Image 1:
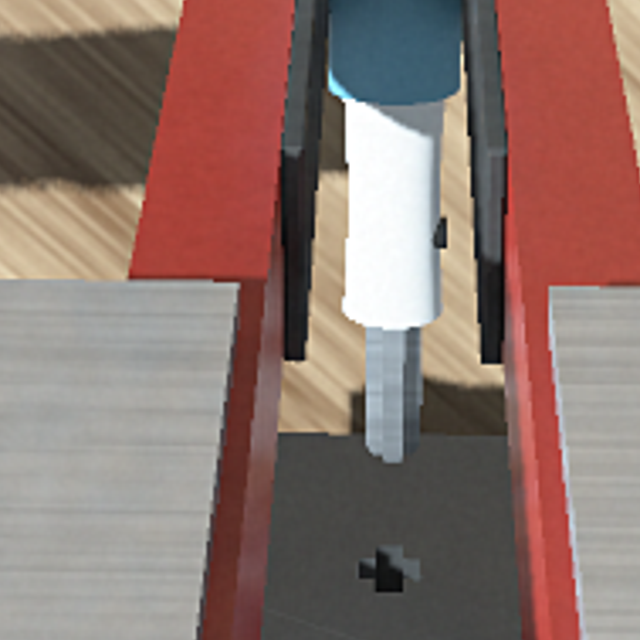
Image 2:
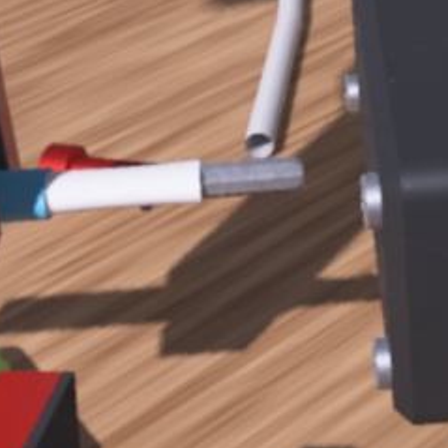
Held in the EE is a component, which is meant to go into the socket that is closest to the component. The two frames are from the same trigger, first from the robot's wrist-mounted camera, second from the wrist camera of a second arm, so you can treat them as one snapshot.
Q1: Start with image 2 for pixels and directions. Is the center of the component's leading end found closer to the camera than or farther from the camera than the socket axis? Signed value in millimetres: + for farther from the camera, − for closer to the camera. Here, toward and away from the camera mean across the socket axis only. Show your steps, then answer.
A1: Image 2: tip at (303, 173), socket at (368, 145)
Image 1: tip at (392, 449), socket at (389, 568)
Let g be the gap along the axis, d the offset away from image 2's camera, and s the offset downward in image 2
s ≈ 2.6 mm
In image 2 it looks 7.6 mm out along the axis: 1.0 g + 0.02 d = 7.6
In image 1 it looks 0.2 mm across the axis (right is positive): 0.88 d - 0.47 s = 0.2
Solving: g = 7.6 mm, d = 1.6 mm
Answer: 1.6
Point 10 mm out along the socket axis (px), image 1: (389, 449)
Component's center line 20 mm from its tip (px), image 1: (394, 201)
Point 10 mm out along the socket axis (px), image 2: (279, 152)
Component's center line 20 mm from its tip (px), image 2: (127, 187)
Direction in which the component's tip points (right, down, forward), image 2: [1.00, -0.08, 0.01]
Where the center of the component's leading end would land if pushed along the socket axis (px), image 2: (369, 168)
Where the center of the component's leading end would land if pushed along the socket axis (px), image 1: (392, 538)
